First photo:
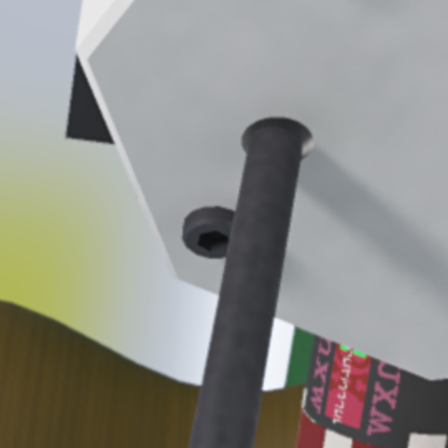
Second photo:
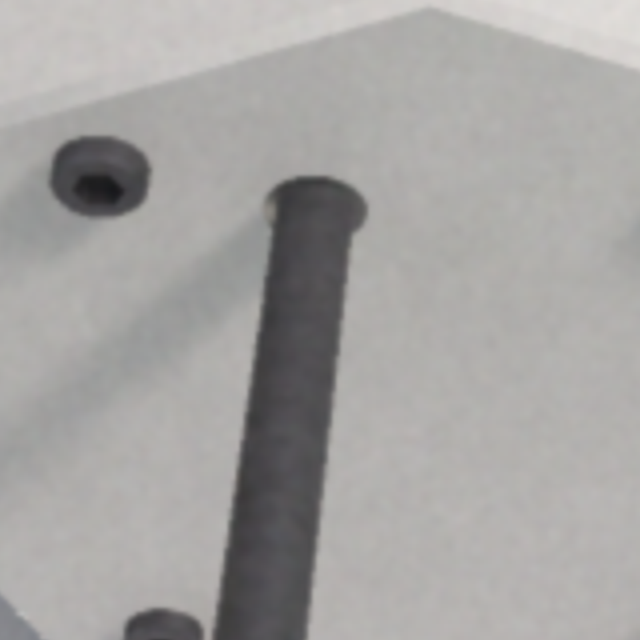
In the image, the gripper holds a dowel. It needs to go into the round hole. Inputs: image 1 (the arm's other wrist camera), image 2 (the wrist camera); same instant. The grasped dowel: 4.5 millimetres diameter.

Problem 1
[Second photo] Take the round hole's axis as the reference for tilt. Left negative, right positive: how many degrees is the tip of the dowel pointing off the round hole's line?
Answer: 3°
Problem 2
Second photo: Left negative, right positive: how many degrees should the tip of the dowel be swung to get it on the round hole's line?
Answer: -3°
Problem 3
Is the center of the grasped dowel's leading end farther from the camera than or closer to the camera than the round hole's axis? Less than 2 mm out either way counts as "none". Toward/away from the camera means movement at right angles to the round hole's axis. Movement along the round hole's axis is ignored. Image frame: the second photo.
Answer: none
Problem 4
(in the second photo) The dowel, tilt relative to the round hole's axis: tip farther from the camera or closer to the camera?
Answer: farther
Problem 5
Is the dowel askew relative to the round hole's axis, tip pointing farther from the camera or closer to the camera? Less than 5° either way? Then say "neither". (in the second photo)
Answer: farther
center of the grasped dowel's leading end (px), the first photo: (275, 145)
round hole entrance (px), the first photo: (277, 141)
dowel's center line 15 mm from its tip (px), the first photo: (249, 293)
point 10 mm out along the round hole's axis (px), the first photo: (275, 236)
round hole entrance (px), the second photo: (315, 210)
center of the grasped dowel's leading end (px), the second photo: (314, 214)
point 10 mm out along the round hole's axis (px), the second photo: (307, 353)
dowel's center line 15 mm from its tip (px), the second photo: (288, 415)
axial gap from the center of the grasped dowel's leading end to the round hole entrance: 0.4 mm
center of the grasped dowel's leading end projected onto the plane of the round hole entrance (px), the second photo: (314, 208)
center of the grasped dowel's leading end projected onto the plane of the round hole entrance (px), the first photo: (276, 141)
